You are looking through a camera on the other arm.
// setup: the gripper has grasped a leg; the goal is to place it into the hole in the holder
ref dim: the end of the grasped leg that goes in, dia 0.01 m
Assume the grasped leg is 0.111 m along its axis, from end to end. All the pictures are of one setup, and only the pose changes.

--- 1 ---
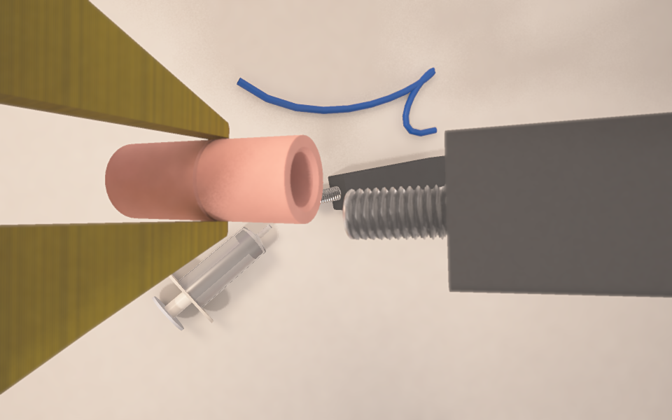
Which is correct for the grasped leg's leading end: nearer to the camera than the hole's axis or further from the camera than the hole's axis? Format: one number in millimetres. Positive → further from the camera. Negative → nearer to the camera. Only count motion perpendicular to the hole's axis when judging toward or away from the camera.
-2.5

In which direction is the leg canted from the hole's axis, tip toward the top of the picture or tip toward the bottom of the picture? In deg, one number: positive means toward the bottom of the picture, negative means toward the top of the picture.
3

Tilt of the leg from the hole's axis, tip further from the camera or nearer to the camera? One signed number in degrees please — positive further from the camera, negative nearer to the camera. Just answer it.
-1

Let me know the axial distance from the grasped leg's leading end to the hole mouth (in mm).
10.9 mm

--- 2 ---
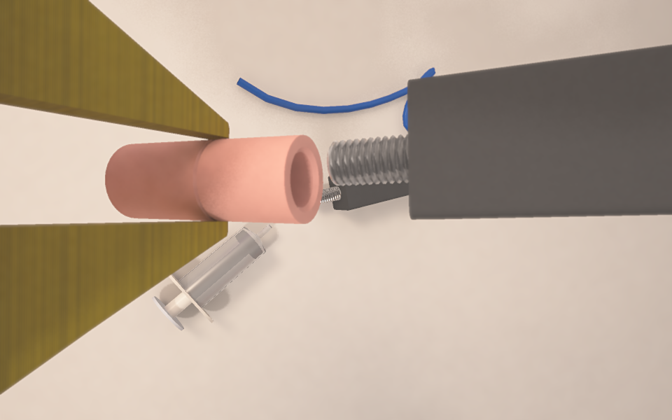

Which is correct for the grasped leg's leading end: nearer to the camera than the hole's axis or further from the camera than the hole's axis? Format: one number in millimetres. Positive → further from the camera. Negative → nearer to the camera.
7.0

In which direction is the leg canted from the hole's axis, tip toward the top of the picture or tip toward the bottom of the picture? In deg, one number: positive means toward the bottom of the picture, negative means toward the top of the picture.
2

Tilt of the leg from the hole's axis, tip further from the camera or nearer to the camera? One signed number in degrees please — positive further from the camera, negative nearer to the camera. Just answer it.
2

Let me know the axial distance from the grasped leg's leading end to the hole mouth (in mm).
4.0 mm

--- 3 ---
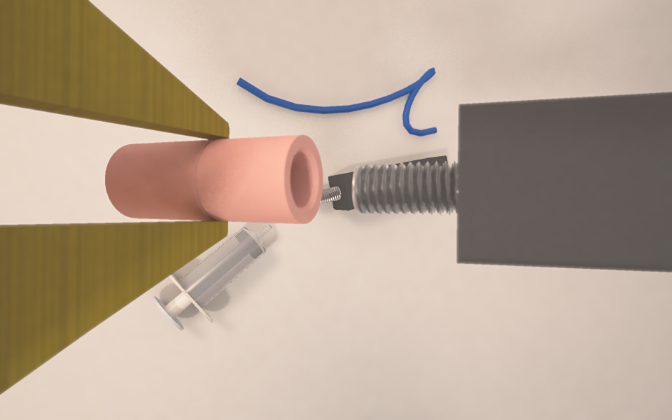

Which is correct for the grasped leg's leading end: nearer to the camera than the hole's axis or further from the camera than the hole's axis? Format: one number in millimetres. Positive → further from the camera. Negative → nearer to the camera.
-1.2

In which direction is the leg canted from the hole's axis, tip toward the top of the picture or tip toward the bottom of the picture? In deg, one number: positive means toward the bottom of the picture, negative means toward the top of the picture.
0

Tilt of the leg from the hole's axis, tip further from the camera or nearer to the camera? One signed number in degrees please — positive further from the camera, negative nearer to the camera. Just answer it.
-2

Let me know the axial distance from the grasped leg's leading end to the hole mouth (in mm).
12.0 mm

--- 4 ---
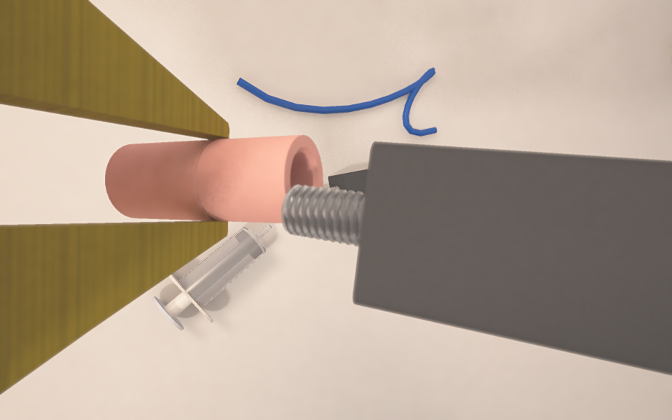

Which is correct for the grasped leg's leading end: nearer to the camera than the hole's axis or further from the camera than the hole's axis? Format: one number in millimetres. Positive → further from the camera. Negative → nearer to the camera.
-6.5

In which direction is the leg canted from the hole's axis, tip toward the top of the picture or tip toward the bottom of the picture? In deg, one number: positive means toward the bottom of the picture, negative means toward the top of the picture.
-6

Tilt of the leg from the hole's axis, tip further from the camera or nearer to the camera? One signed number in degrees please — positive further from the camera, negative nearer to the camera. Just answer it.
4

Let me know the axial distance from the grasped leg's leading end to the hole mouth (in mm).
0.7 mm

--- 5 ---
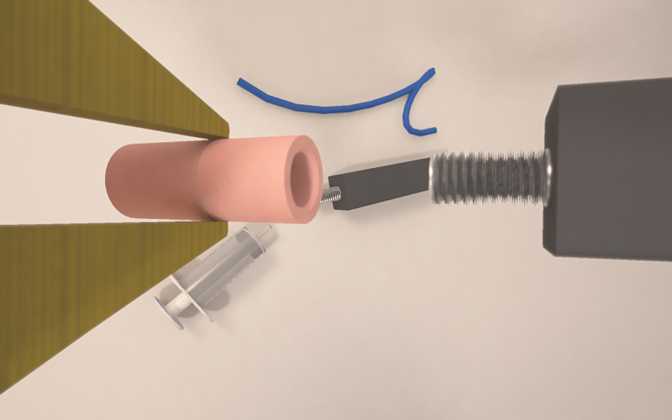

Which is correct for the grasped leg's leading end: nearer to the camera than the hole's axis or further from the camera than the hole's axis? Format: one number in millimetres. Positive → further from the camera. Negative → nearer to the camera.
0.0

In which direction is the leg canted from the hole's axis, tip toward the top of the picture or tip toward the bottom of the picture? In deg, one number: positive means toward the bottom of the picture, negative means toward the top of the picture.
0

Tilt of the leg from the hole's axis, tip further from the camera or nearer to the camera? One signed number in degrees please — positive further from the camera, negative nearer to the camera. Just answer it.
0

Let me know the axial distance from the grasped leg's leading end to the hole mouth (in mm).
26.1 mm

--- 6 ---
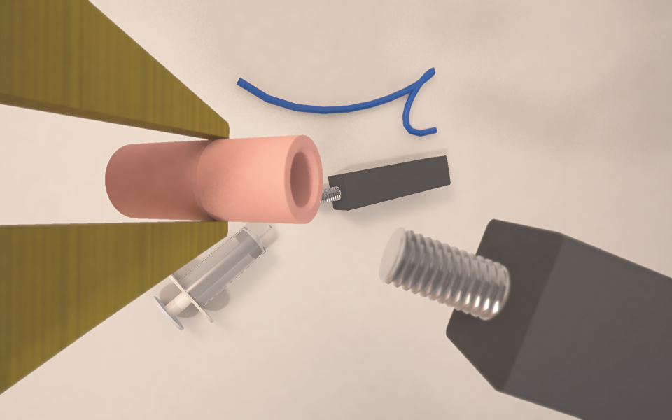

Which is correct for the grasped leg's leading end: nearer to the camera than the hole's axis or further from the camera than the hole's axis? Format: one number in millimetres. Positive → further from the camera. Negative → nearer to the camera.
-10.7

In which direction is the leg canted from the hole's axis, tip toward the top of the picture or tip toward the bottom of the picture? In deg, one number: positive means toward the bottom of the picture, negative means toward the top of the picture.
-19

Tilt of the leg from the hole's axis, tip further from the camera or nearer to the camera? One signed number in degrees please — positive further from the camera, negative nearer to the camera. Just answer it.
-28

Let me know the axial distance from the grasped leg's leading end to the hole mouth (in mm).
21.0 mm

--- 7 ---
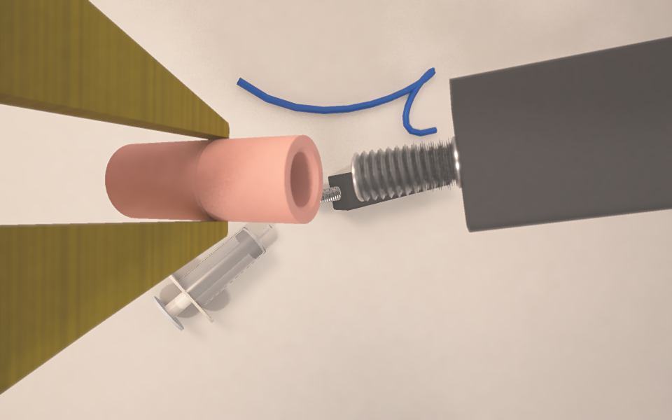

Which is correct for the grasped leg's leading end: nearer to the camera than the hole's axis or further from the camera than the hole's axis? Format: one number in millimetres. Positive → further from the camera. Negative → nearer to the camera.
-0.4

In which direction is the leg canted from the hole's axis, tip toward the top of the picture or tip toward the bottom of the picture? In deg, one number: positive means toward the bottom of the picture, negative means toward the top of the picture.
8

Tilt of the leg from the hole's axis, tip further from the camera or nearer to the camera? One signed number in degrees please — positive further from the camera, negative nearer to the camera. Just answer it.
-6

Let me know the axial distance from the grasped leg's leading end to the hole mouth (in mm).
11.5 mm

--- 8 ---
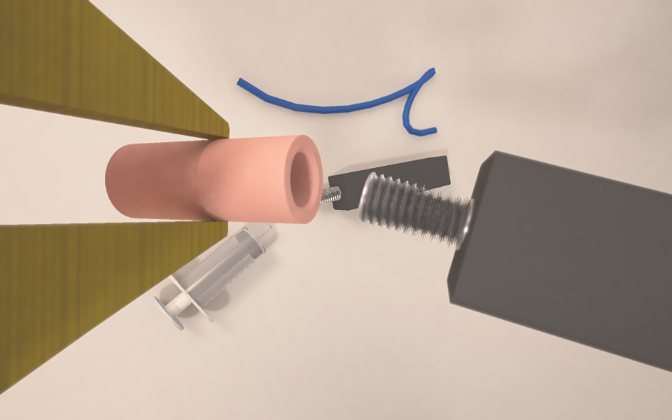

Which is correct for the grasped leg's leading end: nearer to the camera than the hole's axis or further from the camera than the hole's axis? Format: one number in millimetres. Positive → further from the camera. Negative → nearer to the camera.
-2.7

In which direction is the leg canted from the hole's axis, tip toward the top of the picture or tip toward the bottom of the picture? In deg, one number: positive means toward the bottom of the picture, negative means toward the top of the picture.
-15

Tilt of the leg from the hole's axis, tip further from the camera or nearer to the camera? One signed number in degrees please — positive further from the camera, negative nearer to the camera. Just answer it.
-8

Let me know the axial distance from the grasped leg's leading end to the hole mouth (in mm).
13.9 mm
